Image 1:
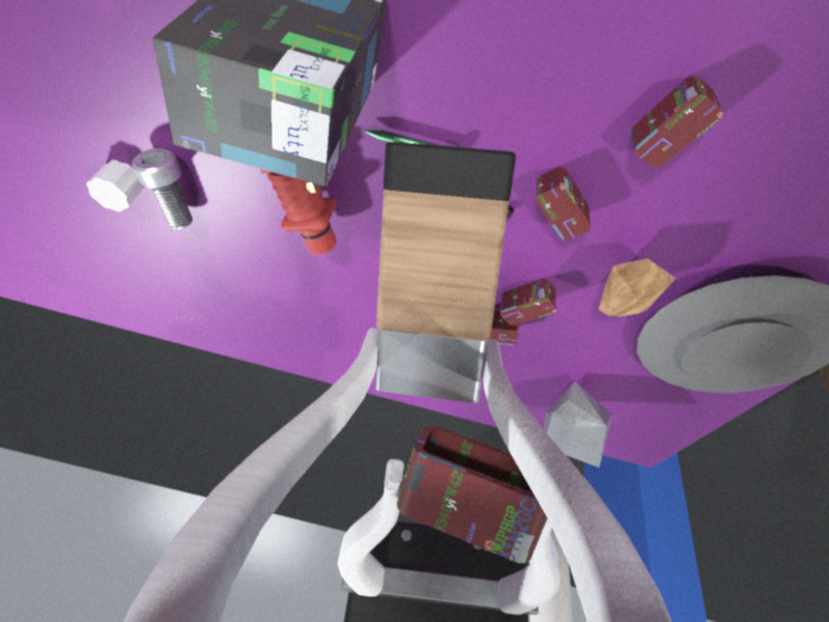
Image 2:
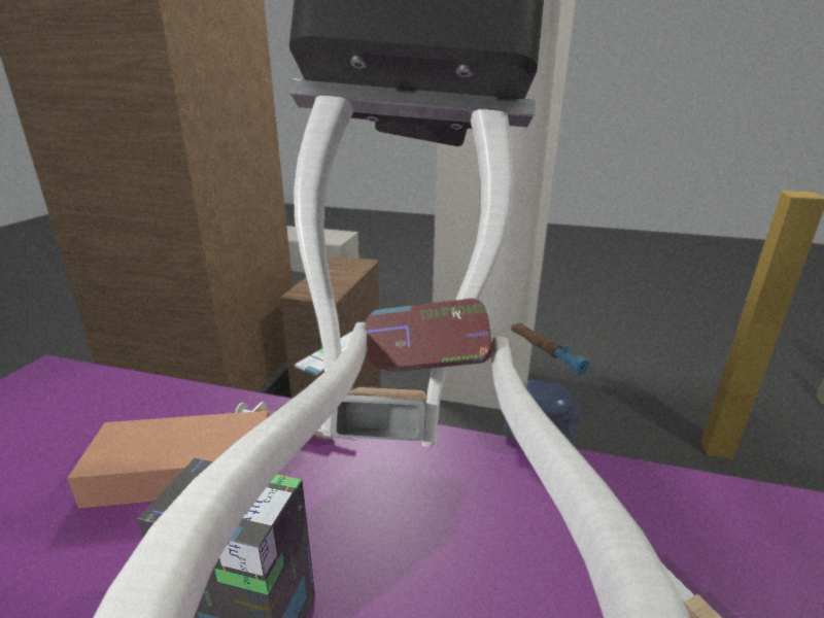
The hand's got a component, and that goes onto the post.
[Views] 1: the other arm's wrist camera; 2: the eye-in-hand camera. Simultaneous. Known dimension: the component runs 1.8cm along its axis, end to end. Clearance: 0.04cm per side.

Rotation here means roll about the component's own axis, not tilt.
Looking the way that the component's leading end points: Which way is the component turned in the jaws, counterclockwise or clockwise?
Counterclockwise
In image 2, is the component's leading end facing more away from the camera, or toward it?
Away
